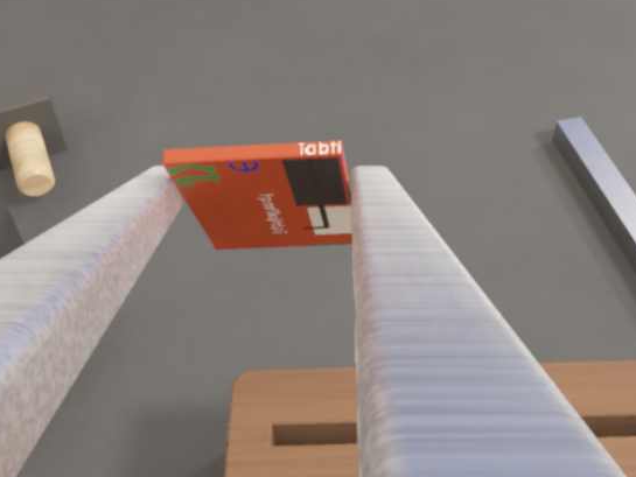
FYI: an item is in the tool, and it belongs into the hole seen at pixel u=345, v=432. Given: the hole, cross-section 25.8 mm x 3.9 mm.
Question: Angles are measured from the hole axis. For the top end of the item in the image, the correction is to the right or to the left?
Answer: right

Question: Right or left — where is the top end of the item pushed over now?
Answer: It is pushed over to the left.

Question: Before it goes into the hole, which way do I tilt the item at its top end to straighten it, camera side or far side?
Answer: Far side

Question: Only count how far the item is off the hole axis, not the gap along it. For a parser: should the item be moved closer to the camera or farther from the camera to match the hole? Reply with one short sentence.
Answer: It should be moved closer to the camera.

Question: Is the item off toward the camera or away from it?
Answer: away

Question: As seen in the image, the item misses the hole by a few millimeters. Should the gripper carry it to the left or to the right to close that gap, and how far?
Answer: To the right, 8.5 mm

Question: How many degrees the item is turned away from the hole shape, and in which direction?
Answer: 2° clockwise
